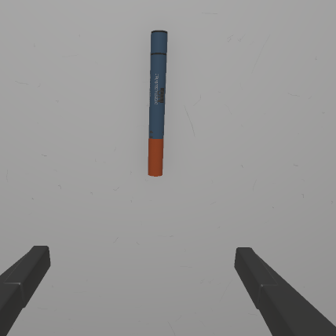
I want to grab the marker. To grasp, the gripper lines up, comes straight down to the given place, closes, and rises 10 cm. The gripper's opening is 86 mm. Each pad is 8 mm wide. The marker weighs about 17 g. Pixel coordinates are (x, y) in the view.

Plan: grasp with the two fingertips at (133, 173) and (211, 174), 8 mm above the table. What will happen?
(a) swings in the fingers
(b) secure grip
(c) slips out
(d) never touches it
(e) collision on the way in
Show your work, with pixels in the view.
Way in: clear.
The fingers overlap it by 8 mm from their tips.
Width at the pads: 16 mm
Once gripped, the pads press on it about 5° from head-on.
Weight: about 17 g
Center of mass: (157, 109), 68 mm horizontally from the middle of where it's gripped
The pads can hold that.
Answer: b
